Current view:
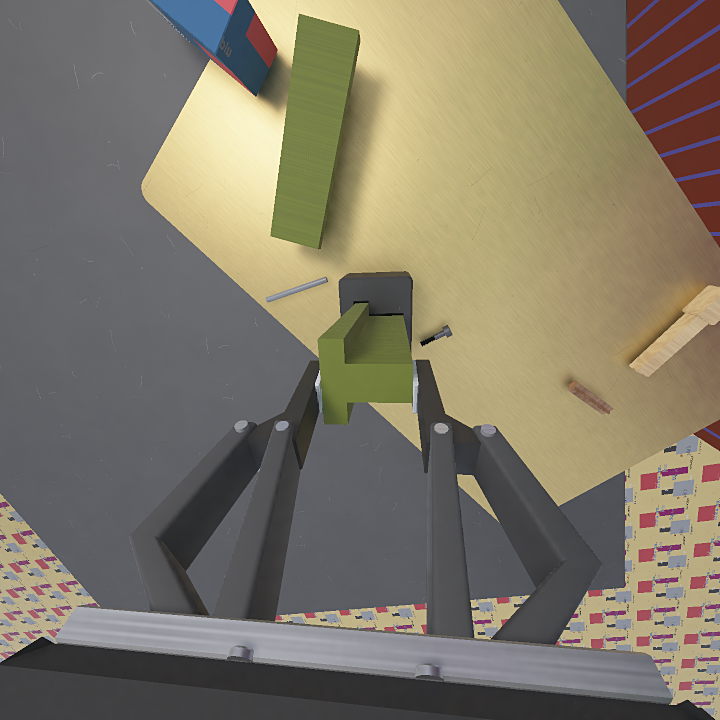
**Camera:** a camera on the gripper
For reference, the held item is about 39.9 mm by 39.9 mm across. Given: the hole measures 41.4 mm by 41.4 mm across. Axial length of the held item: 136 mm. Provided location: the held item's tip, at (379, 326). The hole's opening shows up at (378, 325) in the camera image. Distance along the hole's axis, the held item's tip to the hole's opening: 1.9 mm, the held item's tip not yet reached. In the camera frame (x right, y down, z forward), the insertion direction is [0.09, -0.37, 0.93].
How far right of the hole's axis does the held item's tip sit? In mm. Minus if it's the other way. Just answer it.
0.9
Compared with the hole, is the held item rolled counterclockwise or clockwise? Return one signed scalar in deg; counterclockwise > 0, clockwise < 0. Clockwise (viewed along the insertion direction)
0
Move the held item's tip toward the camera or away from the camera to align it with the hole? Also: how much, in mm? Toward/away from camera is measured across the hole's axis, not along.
0.5 mm toward
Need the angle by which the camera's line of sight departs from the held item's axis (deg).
11
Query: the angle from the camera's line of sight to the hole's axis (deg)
15
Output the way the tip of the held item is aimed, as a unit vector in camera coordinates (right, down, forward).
[0.10, -0.29, 0.95]
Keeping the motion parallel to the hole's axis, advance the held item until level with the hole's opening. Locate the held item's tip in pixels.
(379, 325)
